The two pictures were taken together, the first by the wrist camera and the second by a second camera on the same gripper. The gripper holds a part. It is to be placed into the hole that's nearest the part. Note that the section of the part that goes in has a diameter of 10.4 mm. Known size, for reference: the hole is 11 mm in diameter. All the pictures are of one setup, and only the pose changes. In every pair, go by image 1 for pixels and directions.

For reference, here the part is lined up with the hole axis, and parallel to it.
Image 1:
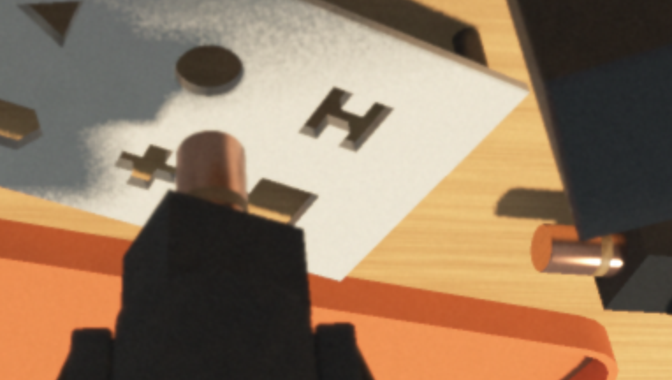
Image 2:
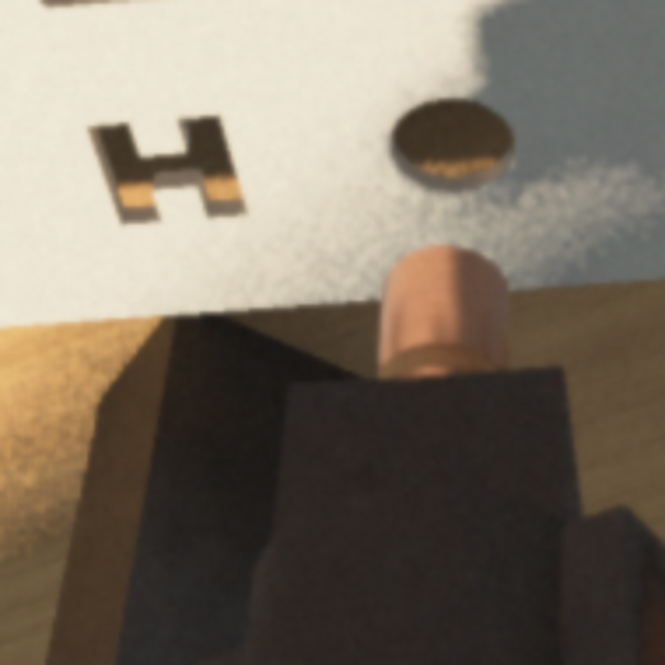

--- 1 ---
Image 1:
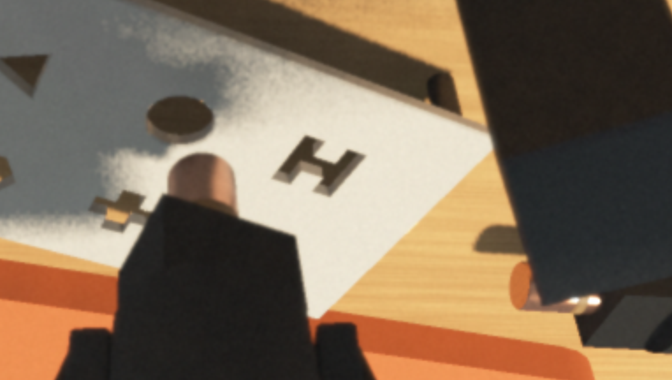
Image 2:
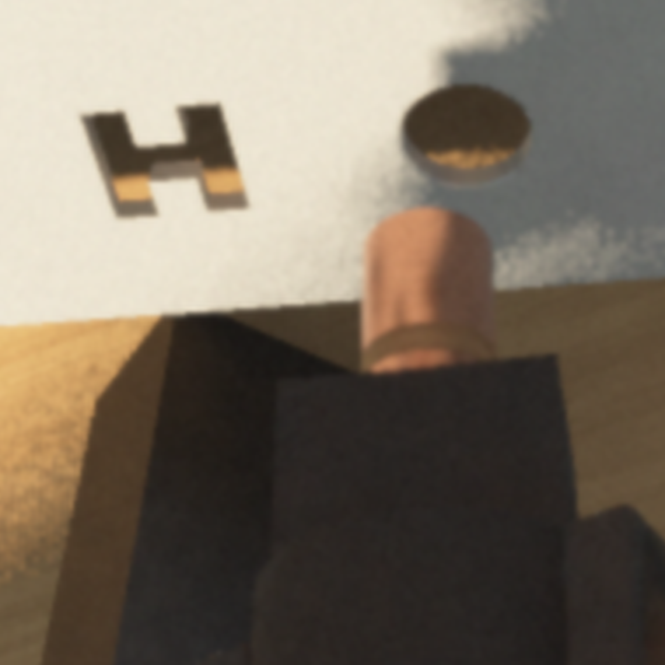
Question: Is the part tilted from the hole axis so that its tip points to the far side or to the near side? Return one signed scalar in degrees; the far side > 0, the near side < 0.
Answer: +9
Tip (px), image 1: (201, 177)
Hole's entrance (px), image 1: (180, 122)
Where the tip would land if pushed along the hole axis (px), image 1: (200, 123)
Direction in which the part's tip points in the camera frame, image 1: [-0.08, -0.70, 0.71]

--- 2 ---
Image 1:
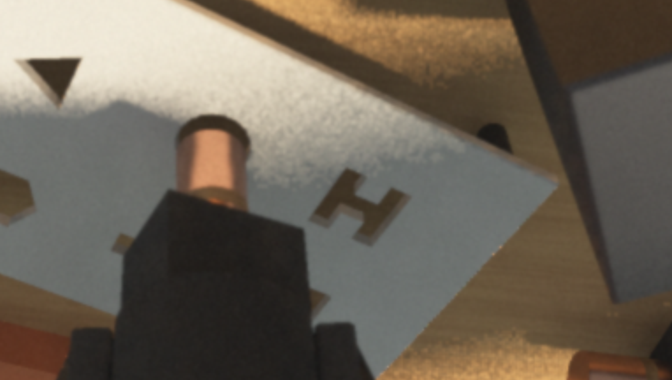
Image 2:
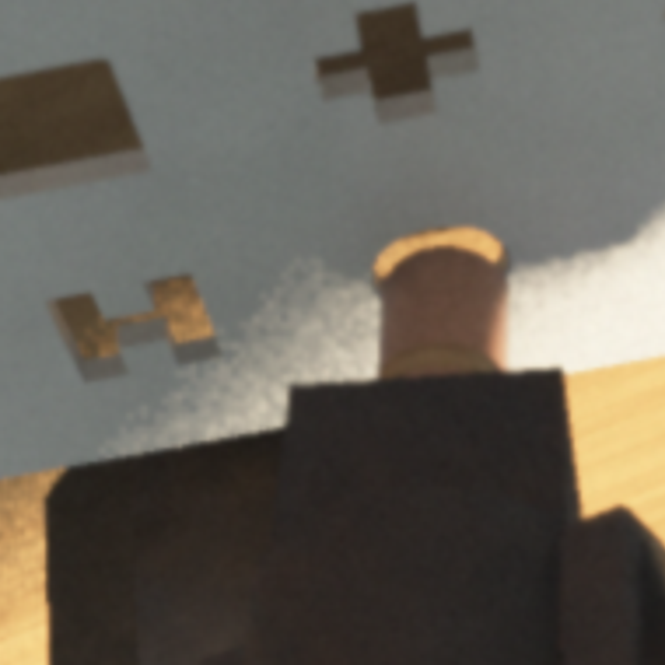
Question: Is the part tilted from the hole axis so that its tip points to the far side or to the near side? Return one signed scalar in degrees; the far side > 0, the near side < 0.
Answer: -11
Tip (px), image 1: (210, 153)
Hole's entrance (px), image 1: (213, 145)
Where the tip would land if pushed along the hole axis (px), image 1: (211, 145)
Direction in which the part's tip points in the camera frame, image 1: [-0.04, -0.80, 0.59]
